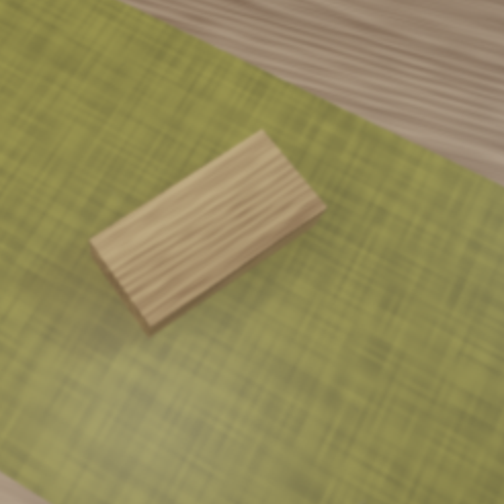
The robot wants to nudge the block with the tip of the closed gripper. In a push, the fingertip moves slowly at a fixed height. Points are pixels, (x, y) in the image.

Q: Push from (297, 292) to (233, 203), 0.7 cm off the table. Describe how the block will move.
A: It slides, and turns counterclockwise by about 30° (seen from above).
